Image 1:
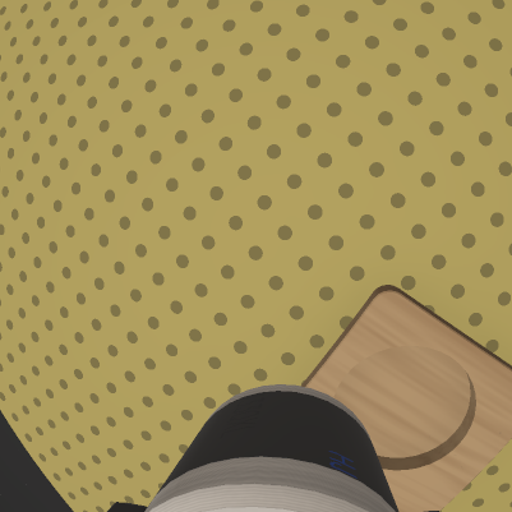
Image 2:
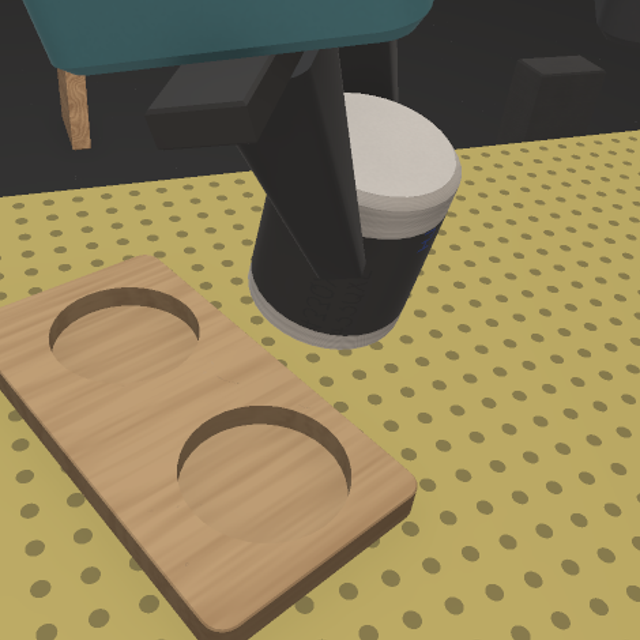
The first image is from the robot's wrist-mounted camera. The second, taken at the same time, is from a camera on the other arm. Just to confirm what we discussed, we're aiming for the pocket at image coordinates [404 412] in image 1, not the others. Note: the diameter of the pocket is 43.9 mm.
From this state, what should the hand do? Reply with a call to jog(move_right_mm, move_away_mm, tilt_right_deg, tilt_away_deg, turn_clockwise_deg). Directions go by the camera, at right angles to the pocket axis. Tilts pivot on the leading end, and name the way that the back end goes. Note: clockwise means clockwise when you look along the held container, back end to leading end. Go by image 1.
jog(29.8, 4.7, -7, 9, 0)
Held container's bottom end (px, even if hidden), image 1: [285, 462]
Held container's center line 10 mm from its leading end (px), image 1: [282, 483]
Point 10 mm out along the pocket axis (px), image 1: [408, 429]
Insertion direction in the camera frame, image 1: [0.10, 0.00, 0.99]
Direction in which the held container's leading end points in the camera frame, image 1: [-0.02, 0.15, 0.99]
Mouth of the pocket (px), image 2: [265, 468]
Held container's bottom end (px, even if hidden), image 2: [323, 293]
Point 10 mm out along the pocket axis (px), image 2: [267, 441]
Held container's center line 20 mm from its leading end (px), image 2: [343, 236]
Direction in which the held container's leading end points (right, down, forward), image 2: [-0.21, 0.67, 0.71]
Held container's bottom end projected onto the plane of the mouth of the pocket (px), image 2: [310, 393]
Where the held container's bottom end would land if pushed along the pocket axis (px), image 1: [305, 396]
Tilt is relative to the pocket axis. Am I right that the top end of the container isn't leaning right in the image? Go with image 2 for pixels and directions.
No
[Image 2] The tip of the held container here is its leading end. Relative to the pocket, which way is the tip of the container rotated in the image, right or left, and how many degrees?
Left, 8 degrees
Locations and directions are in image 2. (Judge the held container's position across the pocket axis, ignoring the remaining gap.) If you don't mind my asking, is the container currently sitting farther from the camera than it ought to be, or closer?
farther
